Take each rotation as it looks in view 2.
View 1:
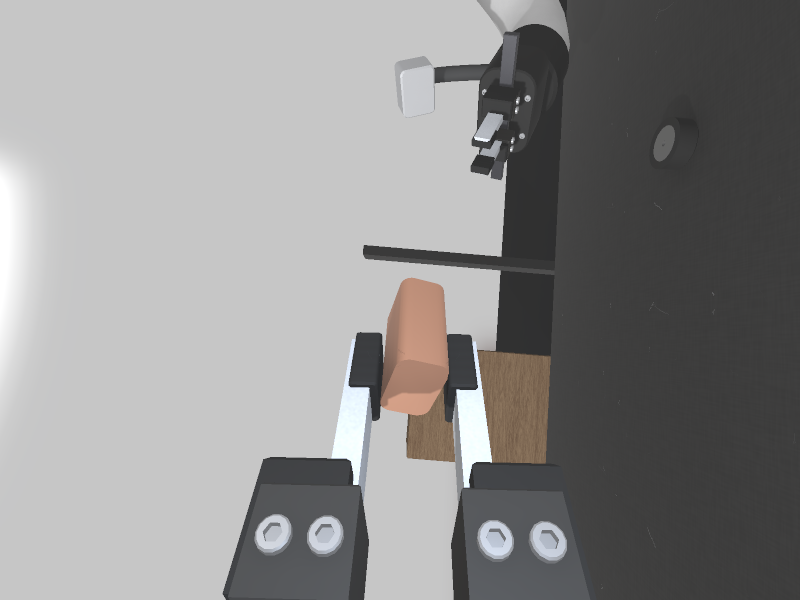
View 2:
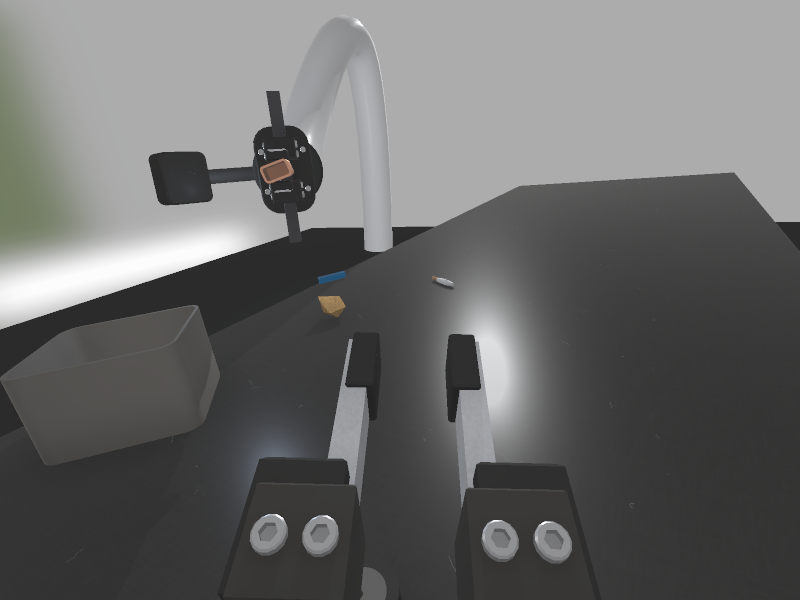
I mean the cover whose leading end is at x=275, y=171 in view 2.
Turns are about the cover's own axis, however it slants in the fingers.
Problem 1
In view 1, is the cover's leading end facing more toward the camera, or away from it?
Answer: away

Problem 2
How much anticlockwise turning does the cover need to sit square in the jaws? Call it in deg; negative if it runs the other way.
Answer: -16

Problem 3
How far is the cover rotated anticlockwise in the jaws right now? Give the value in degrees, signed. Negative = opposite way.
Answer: 16
